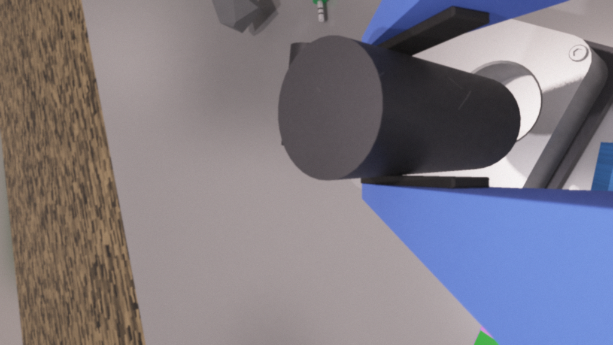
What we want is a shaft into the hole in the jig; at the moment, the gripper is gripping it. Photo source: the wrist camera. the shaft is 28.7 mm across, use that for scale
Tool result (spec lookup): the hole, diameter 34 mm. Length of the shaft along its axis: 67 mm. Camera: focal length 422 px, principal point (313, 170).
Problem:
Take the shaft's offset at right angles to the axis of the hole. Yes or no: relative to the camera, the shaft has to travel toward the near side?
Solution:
No

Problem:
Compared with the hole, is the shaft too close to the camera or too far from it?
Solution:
Too close

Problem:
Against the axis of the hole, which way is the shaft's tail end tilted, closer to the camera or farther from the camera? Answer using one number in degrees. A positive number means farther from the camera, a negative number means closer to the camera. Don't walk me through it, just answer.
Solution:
1

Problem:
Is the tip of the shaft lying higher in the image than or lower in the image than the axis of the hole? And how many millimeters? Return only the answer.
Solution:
8.1 mm lower
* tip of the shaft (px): (472, 123)
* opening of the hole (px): (494, 104)
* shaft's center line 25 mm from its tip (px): (431, 119)
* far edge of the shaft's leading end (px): (433, 112)
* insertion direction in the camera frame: [0.69, 0.00, 0.73]
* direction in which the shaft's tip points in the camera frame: [0.71, -0.03, 0.70]
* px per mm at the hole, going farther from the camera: 2.4
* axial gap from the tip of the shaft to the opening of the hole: 47.1 mm
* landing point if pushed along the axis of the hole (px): (522, 133)
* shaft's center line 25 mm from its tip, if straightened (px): (434, 116)
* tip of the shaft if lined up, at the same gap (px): (440, 88)
